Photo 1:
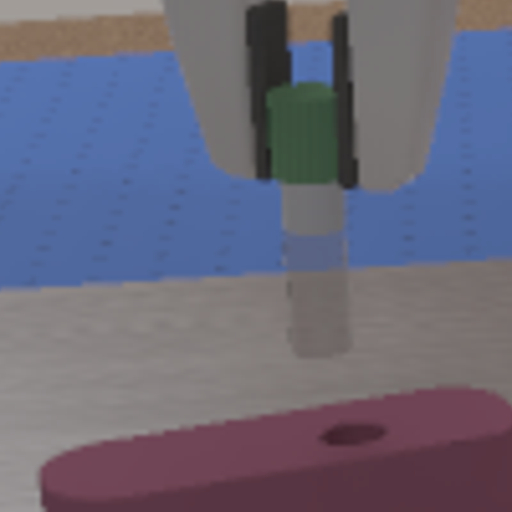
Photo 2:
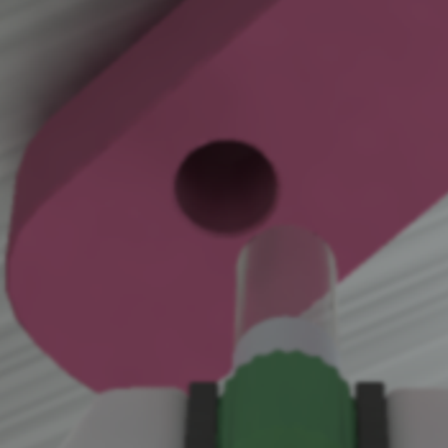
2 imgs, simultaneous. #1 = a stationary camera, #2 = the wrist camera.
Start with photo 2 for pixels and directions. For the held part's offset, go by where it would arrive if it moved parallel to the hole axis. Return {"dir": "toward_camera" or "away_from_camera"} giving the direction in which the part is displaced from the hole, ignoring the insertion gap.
{"dir": "away_from_camera"}
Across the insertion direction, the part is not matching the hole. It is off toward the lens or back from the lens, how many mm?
Back from the lens, 2.7 mm.
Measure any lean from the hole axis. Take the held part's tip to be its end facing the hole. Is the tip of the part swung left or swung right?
It's swung right.
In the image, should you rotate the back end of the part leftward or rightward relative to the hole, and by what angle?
Rightward, 2°
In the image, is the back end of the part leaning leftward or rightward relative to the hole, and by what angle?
Leftward, 2°
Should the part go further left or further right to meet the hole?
left
